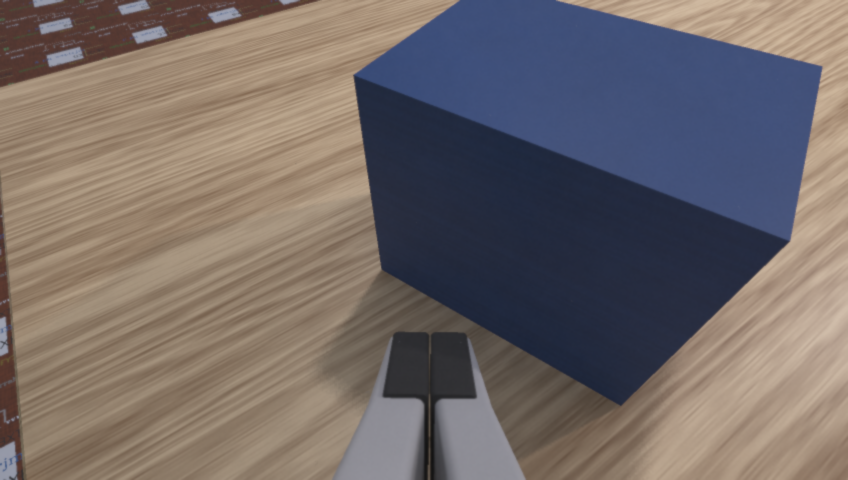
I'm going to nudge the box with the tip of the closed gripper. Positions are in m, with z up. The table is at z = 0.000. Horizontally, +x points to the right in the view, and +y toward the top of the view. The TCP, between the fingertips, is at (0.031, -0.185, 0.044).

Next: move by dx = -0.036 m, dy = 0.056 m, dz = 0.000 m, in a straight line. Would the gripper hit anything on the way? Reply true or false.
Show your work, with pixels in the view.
Path of the gripper's tip: (429, 375) to (326, 220)
Height above the table: 0.044 m to 0.044 m
Nothing is in the way.
Answer: false

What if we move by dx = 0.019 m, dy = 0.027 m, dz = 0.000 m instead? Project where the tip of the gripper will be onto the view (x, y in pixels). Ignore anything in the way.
(490, 289)

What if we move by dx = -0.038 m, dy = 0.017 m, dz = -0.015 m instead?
(310, 343)

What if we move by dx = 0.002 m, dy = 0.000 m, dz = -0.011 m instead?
(438, 390)
